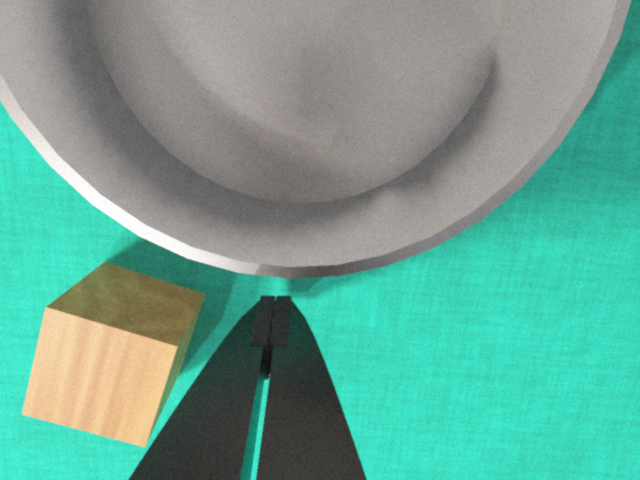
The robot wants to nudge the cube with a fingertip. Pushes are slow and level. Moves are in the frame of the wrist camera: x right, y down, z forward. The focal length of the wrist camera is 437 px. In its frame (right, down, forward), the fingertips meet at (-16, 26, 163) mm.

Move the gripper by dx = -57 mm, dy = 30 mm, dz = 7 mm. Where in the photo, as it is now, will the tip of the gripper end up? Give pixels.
(132, 385)

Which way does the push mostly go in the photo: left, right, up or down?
left

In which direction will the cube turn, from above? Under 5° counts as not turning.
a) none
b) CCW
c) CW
c

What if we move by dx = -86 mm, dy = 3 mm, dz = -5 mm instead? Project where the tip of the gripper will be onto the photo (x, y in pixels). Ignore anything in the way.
(35, 322)

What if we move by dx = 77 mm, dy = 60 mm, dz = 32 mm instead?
(456, 434)
